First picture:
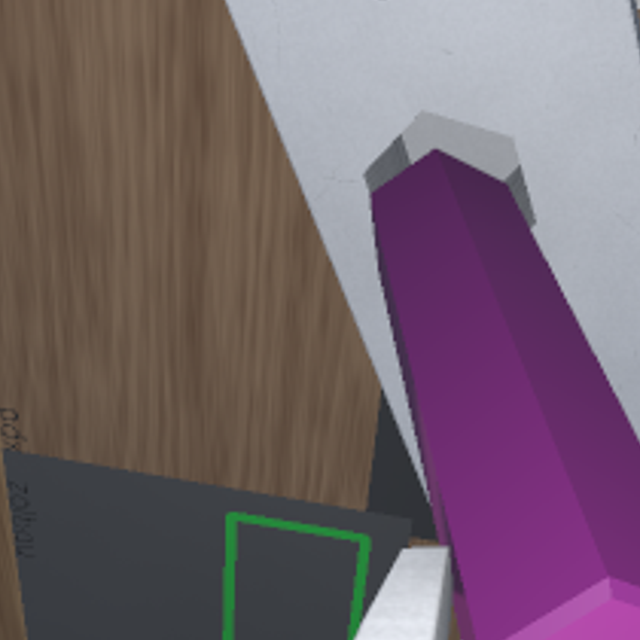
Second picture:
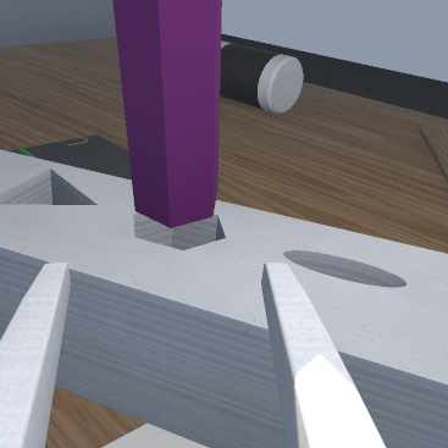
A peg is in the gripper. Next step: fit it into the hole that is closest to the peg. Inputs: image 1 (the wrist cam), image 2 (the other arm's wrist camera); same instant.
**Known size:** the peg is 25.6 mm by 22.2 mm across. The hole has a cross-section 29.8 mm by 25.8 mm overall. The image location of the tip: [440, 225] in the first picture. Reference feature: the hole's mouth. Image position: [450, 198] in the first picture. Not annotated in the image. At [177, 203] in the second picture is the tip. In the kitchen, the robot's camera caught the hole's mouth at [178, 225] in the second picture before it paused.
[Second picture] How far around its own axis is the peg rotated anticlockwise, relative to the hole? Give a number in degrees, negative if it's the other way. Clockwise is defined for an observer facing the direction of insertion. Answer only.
-13
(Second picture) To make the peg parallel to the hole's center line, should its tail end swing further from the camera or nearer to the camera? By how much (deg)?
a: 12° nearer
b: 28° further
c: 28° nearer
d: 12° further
d
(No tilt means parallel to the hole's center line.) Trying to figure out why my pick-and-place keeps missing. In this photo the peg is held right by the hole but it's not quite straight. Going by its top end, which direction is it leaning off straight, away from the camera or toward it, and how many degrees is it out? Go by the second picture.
Toward the camera, 12°
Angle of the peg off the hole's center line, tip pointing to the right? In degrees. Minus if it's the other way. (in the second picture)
5
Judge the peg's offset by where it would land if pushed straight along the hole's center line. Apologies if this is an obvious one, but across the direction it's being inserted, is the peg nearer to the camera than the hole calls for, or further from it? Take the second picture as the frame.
further
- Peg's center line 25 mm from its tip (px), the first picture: [462, 285]
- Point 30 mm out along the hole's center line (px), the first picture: [434, 282]
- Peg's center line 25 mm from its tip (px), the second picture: [174, 124]
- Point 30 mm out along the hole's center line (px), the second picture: [184, 123]
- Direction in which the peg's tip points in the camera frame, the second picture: [0.05, 0.70, 0.71]
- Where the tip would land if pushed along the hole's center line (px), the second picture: [176, 222]
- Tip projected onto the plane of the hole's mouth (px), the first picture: [444, 209]
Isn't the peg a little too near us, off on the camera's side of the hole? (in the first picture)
No
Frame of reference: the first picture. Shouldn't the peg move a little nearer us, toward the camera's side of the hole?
Yes
